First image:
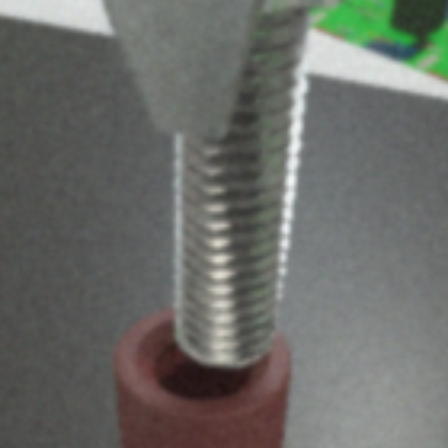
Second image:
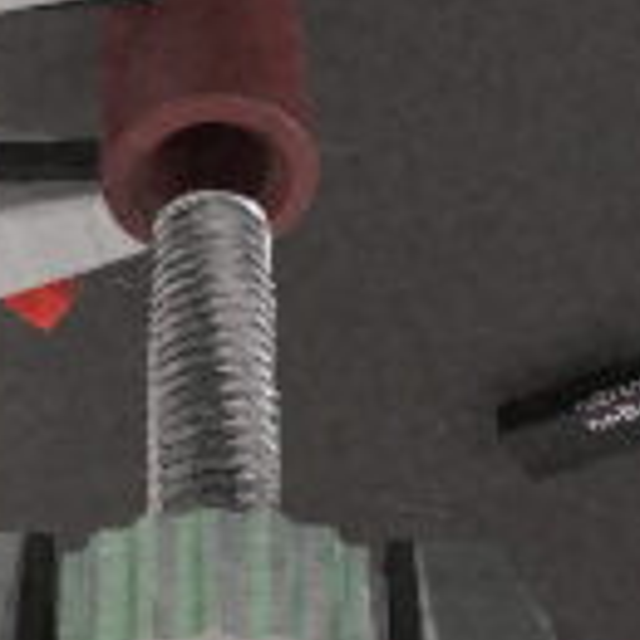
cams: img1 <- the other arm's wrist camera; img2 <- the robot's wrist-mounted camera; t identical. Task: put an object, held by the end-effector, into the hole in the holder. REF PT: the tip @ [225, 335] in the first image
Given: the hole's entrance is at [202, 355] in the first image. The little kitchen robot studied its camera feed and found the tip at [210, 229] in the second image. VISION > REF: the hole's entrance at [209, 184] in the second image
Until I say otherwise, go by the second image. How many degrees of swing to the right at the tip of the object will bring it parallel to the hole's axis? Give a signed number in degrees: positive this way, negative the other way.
-2.5

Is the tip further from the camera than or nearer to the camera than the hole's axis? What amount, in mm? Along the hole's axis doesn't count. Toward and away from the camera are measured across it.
2.7 mm further

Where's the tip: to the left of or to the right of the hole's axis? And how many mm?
0.2 mm left

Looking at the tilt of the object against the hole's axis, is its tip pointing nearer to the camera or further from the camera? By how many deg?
1.4° nearer

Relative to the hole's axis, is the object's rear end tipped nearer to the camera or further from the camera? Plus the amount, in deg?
1.4° further
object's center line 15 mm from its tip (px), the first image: [231, 224]
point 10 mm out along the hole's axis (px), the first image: [203, 285]
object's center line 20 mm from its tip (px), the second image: [213, 389]
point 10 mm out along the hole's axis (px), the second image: [215, 258]
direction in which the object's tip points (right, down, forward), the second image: [0.01, -0.88, 0.48]
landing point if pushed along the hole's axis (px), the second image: [209, 204]
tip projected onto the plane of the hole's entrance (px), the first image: [224, 358]

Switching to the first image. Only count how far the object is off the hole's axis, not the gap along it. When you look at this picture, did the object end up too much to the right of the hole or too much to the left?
right

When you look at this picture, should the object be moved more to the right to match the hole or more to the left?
left

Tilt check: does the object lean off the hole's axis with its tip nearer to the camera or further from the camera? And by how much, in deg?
2.6° further
